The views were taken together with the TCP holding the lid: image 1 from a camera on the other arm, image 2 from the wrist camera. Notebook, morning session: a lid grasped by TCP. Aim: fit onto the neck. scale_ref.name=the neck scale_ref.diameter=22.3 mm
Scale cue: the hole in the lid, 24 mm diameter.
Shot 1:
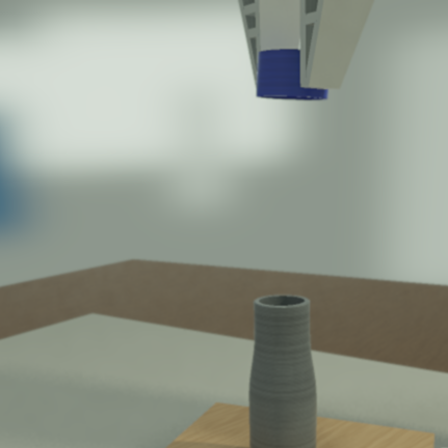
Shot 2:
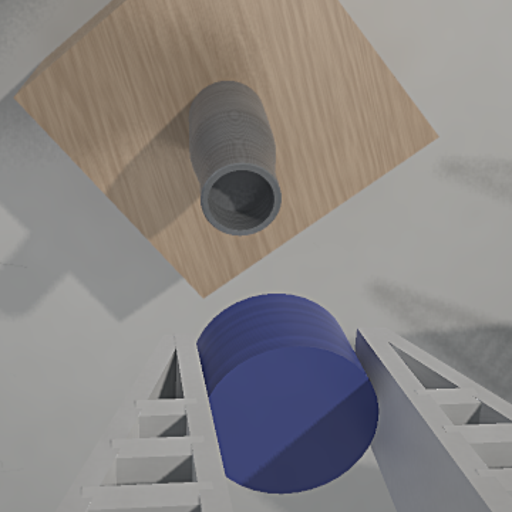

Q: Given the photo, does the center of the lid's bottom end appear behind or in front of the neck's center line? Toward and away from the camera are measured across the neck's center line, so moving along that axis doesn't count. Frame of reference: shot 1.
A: Behind
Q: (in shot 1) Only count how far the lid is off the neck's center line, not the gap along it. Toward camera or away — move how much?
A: 4 mm toward the camera.
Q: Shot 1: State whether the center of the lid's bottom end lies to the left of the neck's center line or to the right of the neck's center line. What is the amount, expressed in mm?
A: 4 mm right
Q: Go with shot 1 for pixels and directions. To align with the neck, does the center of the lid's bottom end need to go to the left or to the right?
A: Left
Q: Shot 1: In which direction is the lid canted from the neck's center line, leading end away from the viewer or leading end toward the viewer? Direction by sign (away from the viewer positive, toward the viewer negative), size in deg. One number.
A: 3
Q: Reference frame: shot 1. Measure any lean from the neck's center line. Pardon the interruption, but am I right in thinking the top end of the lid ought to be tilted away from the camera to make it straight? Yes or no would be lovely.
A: Yes
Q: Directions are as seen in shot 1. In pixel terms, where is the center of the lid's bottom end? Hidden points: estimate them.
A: [291, 98]
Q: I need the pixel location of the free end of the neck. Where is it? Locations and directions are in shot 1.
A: [281, 300]
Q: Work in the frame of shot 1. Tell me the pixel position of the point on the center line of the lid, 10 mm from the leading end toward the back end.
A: [293, 69]
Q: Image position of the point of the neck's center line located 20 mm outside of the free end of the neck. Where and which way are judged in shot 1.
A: [281, 250]
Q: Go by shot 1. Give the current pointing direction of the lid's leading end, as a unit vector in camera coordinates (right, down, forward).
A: [-0.04, 0.96, 0.29]
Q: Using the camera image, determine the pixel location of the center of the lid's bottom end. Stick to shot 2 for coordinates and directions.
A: [269, 361]
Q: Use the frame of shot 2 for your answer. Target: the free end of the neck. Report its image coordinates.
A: [241, 200]
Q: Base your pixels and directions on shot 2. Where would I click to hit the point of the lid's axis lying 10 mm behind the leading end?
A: [282, 399]
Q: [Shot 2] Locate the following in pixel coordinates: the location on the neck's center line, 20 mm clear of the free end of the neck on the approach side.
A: [247, 234]
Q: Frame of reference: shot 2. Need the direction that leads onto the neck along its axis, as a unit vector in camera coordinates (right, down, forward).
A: [0.03, -0.37, 0.93]
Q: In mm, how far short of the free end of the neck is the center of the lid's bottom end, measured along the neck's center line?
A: 77 mm
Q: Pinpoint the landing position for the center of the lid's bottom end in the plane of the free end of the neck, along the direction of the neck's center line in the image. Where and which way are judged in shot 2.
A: [238, 182]
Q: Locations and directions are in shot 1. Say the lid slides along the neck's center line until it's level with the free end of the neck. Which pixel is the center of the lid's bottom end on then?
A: [292, 298]
